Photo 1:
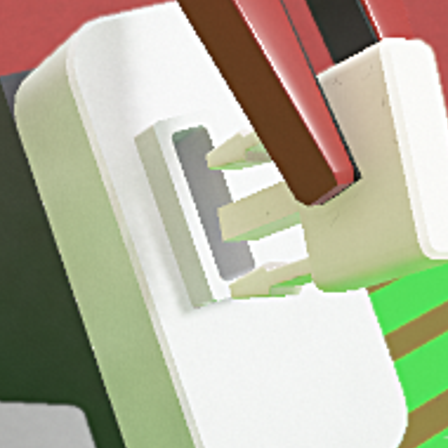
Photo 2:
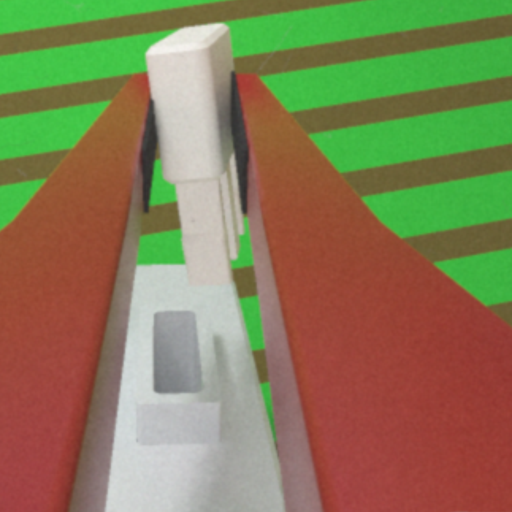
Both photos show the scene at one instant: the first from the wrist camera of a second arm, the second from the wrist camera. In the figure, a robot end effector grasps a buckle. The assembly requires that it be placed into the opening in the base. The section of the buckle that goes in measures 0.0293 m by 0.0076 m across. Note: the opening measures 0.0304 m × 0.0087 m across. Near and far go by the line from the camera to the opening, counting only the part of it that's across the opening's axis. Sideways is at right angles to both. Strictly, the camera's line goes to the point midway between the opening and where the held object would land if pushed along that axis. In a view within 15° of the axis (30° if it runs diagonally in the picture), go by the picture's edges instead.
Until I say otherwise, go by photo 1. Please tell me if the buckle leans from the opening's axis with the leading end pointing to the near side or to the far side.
Near side
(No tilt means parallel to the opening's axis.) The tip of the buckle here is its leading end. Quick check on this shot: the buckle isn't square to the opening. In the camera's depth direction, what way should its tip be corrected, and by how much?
Away from the camera, 6.8°
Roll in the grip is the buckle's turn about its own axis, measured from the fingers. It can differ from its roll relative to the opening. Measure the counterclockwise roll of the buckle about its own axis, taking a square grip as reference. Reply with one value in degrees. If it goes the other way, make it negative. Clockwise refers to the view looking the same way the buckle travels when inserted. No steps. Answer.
-9.2
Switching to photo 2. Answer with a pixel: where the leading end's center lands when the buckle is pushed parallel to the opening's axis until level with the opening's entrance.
(219, 329)
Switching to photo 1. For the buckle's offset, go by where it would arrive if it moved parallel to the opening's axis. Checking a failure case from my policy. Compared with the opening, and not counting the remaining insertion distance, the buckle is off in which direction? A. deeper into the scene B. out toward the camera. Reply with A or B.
B
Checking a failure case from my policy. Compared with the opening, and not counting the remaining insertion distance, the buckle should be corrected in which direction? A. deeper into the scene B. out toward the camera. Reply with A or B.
A
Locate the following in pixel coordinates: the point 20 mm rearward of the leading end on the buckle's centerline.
(317, 192)
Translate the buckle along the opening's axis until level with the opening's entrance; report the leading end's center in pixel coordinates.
(188, 246)
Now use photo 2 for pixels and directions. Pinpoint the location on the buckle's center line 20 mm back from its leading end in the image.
(206, 155)
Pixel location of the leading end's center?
(219, 255)
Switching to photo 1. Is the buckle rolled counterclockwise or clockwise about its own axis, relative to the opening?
Clockwise
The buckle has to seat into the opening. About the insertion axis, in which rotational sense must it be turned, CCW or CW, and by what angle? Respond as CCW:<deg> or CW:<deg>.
CCW:12.1
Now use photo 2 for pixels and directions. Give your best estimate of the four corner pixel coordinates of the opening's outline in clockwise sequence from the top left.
(153, 311), (194, 310), (204, 392), (152, 394)
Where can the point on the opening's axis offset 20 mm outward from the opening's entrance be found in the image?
(174, 248)
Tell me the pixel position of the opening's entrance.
(176, 347)
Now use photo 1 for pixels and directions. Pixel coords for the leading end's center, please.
(235, 225)
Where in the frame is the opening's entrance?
(214, 202)
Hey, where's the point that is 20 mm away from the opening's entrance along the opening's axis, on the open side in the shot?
(276, 172)
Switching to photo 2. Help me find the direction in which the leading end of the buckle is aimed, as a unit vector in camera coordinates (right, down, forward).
[0.14, 0.96, 0.22]
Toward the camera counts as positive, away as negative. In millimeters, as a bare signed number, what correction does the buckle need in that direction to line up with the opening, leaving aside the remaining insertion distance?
7.0
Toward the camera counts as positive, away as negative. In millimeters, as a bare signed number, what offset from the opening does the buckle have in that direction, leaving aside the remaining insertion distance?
-7.0
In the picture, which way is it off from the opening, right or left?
right
